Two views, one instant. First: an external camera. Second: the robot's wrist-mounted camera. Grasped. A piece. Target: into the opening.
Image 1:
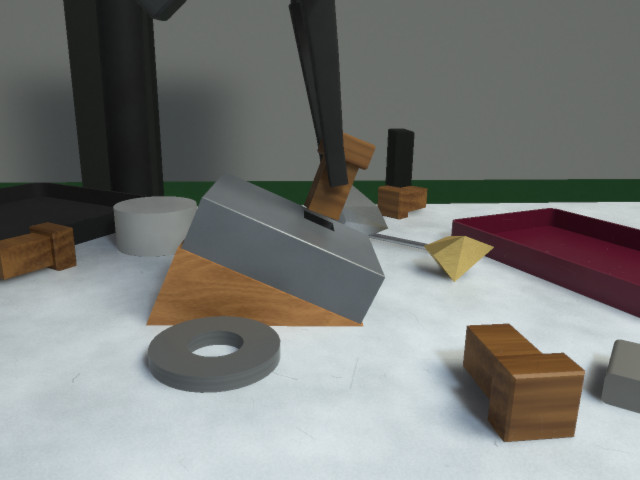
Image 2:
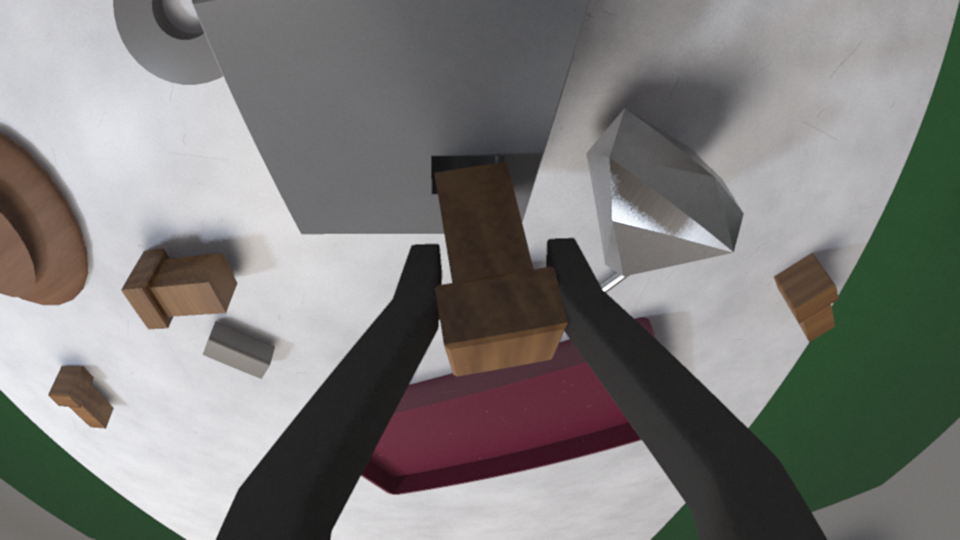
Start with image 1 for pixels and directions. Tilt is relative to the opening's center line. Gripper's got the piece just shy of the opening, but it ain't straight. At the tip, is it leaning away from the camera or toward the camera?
Toward

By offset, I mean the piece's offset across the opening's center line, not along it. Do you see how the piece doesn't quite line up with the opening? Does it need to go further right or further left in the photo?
It needs to go further right.

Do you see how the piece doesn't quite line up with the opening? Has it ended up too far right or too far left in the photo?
It's ended up too far left.

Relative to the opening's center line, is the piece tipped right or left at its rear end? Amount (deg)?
left, 4°

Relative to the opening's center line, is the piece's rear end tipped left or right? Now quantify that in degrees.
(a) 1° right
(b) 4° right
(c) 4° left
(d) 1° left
c

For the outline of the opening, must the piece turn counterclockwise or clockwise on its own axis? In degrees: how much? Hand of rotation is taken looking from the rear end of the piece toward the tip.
clockwise, 5°

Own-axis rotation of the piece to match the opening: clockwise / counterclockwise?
clockwise

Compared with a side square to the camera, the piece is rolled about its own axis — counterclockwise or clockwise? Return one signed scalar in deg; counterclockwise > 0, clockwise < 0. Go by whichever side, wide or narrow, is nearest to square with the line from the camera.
+12

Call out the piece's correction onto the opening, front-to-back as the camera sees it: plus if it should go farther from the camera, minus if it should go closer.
-1 mm

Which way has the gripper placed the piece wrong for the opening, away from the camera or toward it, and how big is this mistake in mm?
Away from the camera, 1 mm.
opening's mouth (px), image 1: (318, 220)
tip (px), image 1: (320, 212)
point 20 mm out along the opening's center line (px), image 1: (333, 190)
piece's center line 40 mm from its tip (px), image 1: (345, 150)
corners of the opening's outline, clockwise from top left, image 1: (303, 210), (332, 223), (334, 231), (303, 218)
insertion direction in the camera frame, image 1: [-0.42, 0.88, 0.25]
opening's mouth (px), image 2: (466, 176)
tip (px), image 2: (472, 188)
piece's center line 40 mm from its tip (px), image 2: (499, 323)
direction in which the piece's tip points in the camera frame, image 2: [-0.17, -0.89, 0.43]
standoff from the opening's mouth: 0.5 cm
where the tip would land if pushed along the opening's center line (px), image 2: (471, 174)
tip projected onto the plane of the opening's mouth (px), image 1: (317, 219)

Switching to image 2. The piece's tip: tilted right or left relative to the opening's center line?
left

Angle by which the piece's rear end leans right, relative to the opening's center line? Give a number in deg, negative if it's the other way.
+8
